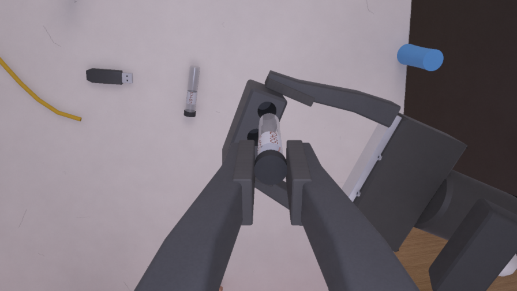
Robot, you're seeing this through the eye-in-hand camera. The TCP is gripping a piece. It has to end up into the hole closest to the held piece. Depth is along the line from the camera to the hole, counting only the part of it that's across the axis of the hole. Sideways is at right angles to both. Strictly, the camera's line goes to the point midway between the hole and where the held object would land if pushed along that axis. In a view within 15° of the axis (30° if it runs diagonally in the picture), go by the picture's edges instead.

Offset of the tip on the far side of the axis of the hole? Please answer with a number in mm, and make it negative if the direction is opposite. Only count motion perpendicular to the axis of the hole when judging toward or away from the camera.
-1
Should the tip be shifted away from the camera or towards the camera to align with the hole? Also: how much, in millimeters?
1 mm away
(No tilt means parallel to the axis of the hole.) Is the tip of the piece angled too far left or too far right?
Too far right
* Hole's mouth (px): (267, 110)
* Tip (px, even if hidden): (269, 122)
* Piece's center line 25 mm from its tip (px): (269, 138)
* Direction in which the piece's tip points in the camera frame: [0.02, -0.41, 0.91]
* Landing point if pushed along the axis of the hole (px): (264, 110)
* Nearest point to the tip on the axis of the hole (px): (272, 122)
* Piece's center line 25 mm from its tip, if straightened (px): (275, 136)
